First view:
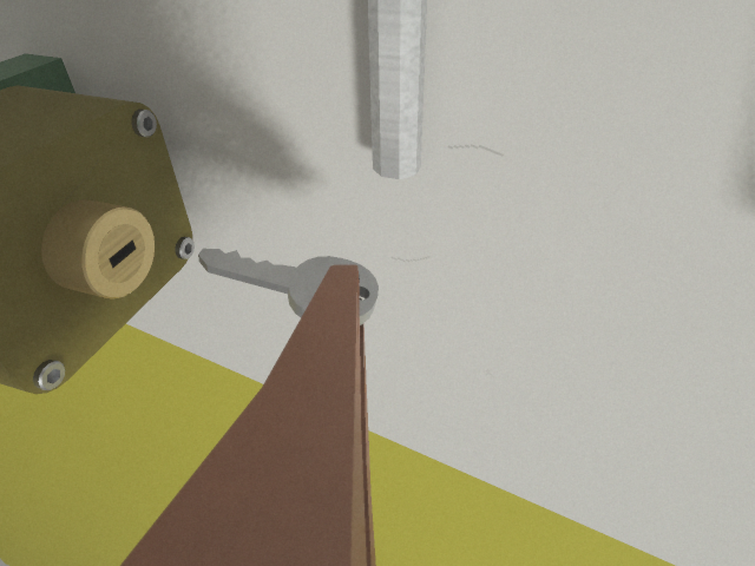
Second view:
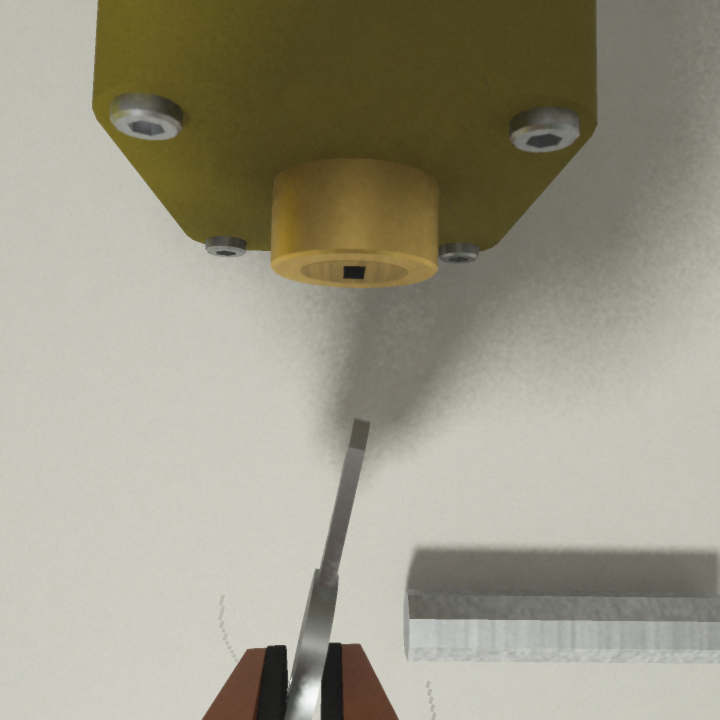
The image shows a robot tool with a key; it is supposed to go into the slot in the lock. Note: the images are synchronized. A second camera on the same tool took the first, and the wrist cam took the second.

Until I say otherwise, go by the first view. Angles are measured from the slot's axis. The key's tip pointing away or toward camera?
toward
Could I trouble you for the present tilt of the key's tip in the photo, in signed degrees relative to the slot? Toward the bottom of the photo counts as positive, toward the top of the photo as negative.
-3°
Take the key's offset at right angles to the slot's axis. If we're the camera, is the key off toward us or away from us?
away from us
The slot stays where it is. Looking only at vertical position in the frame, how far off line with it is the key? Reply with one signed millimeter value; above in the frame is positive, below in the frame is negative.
+3 mm
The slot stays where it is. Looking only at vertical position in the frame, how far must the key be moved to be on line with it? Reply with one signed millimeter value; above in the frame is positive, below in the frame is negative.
-3 mm
